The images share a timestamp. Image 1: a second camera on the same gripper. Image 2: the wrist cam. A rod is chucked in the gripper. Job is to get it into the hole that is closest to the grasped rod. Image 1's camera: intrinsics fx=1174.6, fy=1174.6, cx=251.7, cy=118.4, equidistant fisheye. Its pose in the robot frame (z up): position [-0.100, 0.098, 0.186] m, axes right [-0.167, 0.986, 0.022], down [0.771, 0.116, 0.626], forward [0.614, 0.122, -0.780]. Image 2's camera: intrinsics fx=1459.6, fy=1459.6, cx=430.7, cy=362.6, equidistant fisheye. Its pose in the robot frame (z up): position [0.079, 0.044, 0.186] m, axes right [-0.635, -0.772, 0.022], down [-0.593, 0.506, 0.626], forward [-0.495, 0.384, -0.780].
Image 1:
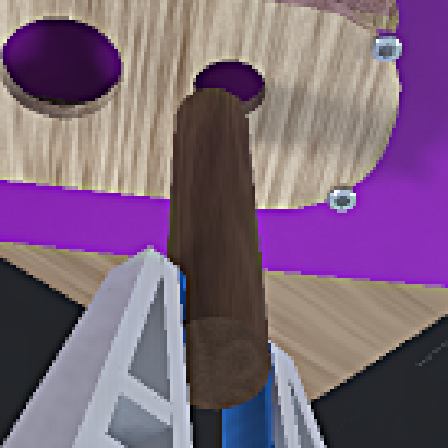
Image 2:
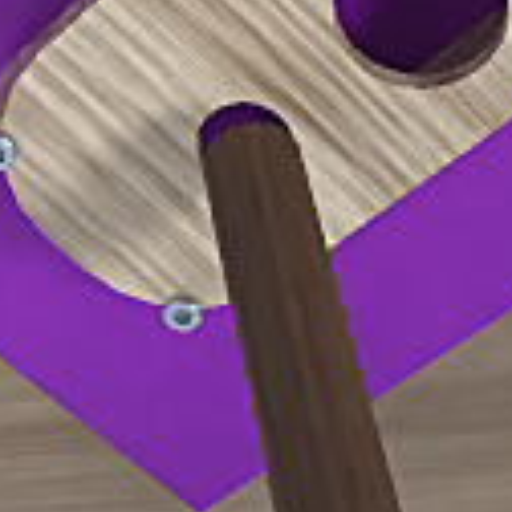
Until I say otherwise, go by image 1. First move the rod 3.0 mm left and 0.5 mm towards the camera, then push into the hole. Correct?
No. That move goes the wrong way. Tilt the rod's back end 18 deg away from the camera, pivoting on its leading end. Move the rod 3.0 mm right and 0.5 mm towards the camera. Then slide it straight in.
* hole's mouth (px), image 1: (229, 89)
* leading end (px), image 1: (211, 122)
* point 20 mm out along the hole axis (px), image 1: (230, 167)
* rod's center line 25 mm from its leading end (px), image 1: (212, 184)
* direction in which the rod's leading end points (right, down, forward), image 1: [-0.04, -0.36, 0.93]
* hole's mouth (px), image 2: (245, 145)
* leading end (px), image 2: (251, 161)
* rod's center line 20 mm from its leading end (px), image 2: (280, 281)
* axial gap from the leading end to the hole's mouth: 8.2 mm
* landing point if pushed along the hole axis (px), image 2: (256, 127)
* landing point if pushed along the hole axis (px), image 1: (211, 92)
